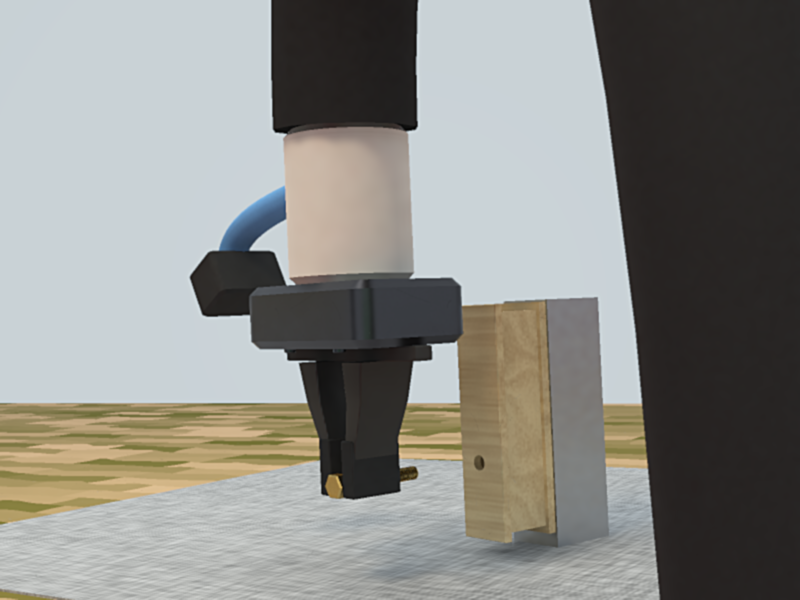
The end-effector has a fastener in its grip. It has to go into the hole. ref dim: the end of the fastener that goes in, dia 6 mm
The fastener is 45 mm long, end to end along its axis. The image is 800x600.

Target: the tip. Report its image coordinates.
(414, 472)
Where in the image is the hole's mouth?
(479, 462)
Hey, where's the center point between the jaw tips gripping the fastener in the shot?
(360, 493)
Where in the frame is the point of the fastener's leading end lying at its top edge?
(413, 465)
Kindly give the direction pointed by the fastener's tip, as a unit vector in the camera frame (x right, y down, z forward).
[0.74, -0.04, 0.67]
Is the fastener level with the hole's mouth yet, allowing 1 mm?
No
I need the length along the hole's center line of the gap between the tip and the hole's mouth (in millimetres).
39 mm
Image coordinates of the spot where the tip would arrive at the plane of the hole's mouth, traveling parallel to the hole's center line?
(480, 462)
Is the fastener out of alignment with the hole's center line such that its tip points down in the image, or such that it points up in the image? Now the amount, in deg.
Up, 1 degree
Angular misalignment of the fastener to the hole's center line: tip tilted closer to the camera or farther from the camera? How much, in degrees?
Farther, 2 degrees
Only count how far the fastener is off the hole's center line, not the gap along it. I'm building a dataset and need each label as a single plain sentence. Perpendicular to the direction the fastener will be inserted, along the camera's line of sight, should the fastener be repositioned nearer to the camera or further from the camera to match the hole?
It should be repositioned further from the camera.
